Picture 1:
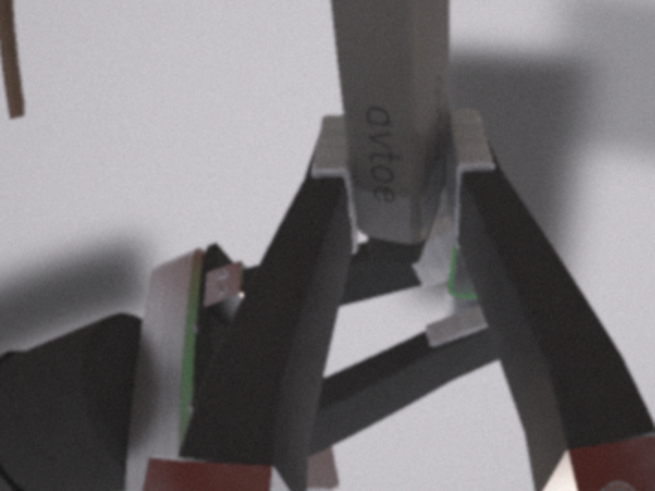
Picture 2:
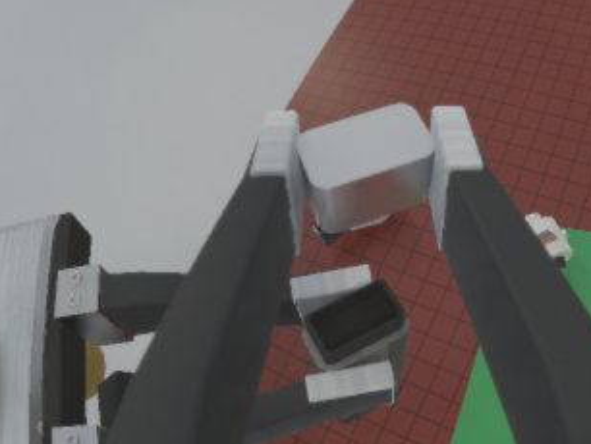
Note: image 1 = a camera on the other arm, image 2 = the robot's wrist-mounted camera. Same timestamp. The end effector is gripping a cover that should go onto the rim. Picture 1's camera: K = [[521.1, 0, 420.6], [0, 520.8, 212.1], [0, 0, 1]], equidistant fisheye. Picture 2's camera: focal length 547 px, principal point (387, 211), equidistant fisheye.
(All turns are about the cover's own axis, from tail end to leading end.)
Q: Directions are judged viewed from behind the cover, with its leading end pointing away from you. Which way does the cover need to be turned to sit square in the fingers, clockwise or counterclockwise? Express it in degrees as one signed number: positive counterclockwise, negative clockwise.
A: -20
